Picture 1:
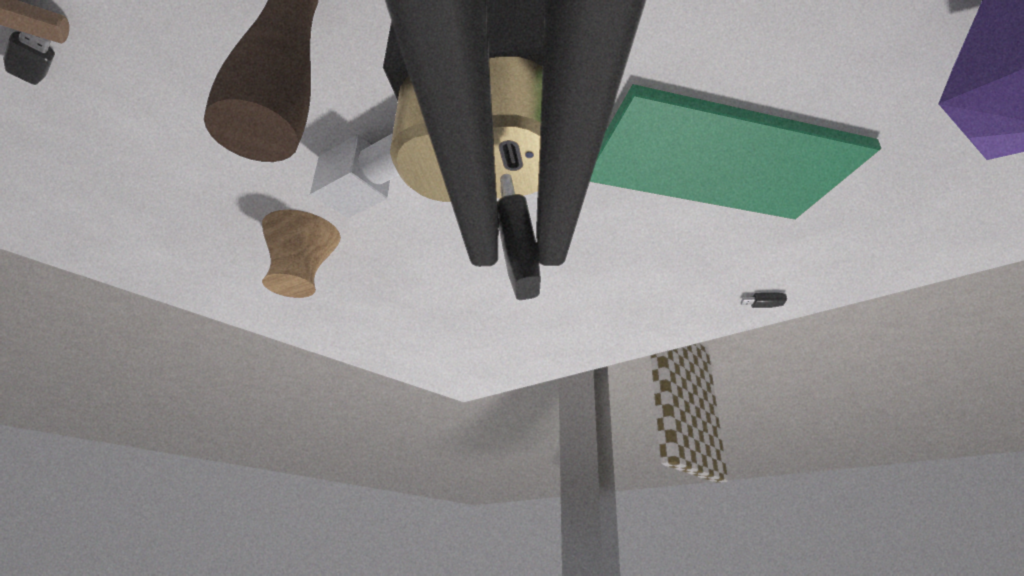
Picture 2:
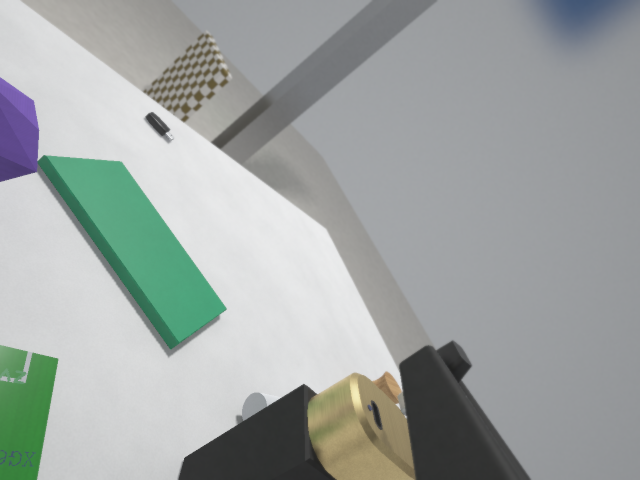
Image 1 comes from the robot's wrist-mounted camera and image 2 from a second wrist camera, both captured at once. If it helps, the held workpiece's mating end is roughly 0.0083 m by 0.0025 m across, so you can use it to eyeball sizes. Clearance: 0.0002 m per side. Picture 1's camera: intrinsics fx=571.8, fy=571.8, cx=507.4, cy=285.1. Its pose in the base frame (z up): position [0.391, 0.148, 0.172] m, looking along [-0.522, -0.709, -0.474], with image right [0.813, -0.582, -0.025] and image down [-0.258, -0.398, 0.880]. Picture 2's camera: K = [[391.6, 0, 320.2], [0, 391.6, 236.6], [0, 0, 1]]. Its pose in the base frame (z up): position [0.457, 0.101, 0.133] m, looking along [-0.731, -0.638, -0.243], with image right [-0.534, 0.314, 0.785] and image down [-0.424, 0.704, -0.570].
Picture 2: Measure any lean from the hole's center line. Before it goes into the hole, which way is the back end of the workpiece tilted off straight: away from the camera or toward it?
The back end is tilted 6° toward the camera.

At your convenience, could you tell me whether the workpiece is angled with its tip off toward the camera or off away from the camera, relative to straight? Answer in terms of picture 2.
Away

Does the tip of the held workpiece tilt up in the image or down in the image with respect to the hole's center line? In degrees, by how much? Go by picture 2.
10° down

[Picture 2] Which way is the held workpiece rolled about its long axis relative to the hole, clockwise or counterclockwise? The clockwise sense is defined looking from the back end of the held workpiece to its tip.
clockwise

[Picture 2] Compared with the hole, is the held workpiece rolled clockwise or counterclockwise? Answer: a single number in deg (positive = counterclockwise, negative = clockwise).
-9
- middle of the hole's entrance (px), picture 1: [511, 156]
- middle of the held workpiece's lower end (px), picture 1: [505, 184]
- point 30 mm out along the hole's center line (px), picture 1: [507, 269]
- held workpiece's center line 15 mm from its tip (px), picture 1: [518, 242]
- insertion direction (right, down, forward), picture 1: [0.03, -0.88, 0.47]
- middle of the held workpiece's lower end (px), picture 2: [401, 405]
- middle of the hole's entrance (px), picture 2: [376, 414]
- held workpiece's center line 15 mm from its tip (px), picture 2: [435, 375]
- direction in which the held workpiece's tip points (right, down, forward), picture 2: [-0.65, 0.72, 0.25]
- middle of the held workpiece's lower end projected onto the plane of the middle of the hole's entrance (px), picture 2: [378, 418]
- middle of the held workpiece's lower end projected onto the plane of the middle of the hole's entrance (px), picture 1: [506, 153]

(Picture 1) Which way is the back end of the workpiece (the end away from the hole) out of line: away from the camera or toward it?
Away from the camera

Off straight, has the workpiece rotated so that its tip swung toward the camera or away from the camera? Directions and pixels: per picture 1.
Toward the camera

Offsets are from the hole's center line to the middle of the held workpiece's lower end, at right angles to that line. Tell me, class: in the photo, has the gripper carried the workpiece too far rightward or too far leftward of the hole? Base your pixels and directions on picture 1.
It has carried it too far leftward.

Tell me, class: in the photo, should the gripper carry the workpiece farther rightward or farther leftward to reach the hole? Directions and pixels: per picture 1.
It should carry it farther rightward.

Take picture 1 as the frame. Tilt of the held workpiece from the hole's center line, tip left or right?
left

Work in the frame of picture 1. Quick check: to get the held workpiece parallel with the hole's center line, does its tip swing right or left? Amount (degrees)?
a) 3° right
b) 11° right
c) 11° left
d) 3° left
b
